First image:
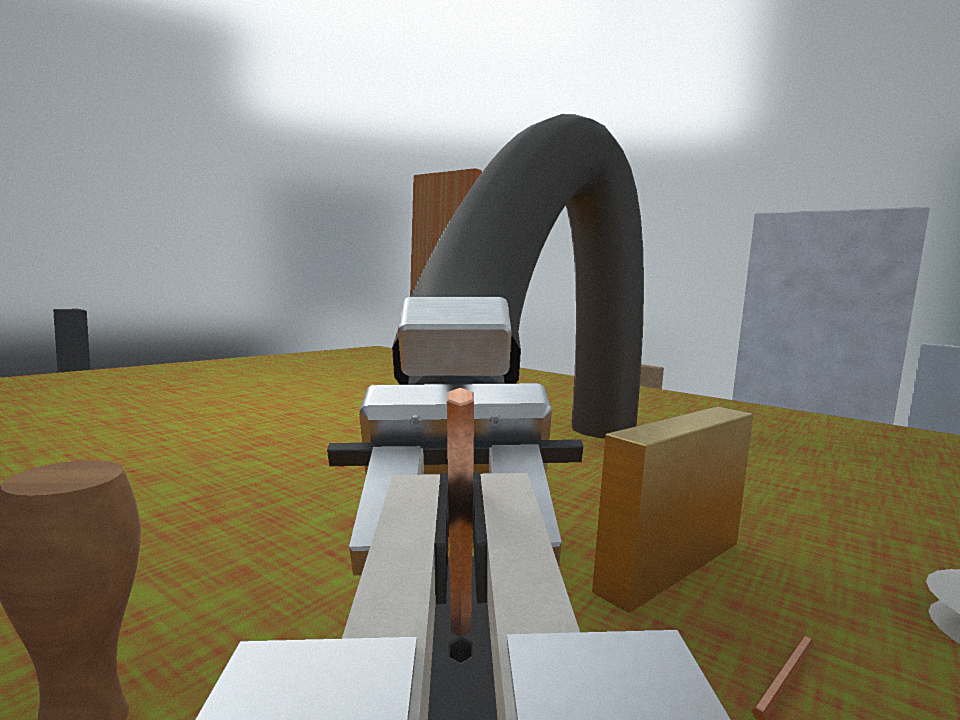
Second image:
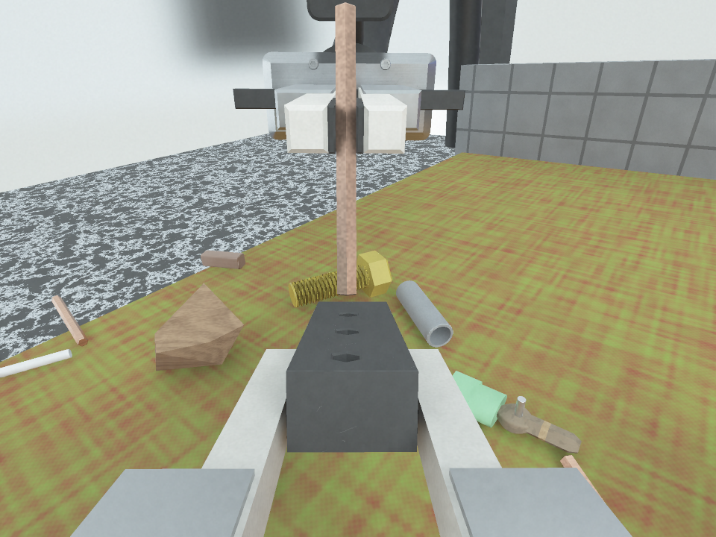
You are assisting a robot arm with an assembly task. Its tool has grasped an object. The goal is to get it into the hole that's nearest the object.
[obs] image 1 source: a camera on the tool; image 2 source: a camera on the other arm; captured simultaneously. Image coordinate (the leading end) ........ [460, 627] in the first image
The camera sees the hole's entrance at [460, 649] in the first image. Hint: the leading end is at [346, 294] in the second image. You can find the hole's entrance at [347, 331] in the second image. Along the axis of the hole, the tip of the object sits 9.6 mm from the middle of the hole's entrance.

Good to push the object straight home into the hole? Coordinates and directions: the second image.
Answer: Yes. It's lined up and straight, so push it straight in.

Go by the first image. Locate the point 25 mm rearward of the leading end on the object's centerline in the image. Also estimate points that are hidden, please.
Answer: [460, 558]

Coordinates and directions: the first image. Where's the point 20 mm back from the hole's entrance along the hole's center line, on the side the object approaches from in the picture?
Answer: [459, 599]

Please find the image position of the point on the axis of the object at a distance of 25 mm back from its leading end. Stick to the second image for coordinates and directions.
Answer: [346, 194]

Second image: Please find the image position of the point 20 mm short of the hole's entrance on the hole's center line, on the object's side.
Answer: [347, 253]

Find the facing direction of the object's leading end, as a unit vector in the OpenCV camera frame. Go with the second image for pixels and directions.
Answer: [0.00, 0.99, 0.11]

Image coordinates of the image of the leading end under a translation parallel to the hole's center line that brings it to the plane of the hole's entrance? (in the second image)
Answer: [346, 330]

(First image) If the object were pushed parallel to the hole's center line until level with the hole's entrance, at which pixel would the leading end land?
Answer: [461, 650]
